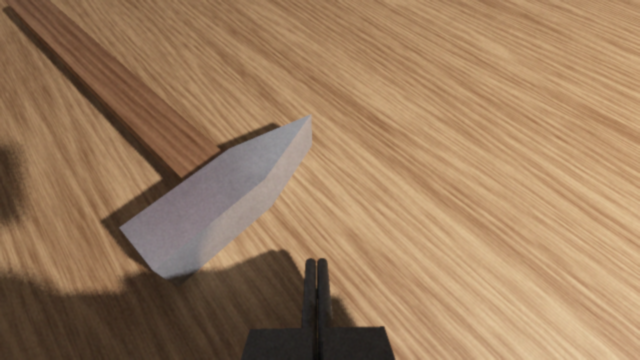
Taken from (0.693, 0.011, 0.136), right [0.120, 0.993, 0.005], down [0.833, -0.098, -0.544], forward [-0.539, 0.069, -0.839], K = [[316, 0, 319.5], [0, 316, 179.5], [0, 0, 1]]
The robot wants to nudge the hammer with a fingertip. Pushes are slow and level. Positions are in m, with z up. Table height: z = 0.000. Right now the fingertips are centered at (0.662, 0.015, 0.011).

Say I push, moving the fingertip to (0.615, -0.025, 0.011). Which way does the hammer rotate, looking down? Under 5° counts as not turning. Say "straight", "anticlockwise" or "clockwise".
straight
